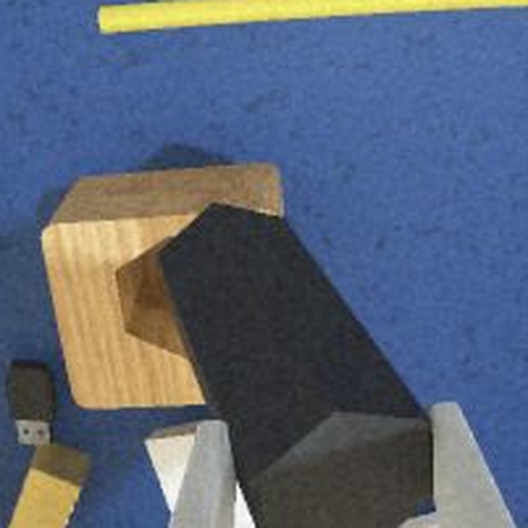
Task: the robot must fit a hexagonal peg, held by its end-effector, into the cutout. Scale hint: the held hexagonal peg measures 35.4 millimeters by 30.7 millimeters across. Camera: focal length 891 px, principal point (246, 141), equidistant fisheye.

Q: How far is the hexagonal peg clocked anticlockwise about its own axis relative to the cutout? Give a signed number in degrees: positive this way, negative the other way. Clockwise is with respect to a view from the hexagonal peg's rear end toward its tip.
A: +5

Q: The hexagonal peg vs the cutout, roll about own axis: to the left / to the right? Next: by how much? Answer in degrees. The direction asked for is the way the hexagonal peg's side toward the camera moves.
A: Left, 5 deg

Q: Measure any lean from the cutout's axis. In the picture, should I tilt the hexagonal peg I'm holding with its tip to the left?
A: No

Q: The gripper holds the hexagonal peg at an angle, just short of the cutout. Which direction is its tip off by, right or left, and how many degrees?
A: Left, 18 degrees

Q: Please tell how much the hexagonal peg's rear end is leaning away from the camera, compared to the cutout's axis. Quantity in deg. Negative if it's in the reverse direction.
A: +1

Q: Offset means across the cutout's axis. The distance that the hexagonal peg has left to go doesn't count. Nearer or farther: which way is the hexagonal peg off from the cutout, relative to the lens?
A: Nearer

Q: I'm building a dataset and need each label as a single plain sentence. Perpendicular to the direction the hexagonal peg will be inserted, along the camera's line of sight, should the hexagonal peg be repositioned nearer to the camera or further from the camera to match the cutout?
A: It should be repositioned further from the camera.
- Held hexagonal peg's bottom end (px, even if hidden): (226, 265)
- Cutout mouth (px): (178, 299)
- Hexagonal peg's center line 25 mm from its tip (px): (255, 320)
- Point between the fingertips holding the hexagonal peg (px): (330, 448)
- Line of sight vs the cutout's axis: 27 deg
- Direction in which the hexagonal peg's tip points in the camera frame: [-0.27, -0.34, 0.90]
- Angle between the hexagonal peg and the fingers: 18 deg
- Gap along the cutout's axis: 34.2 mm
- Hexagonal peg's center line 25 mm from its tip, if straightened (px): (219, 315)
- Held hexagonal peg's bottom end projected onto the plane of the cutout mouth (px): (233, 213)
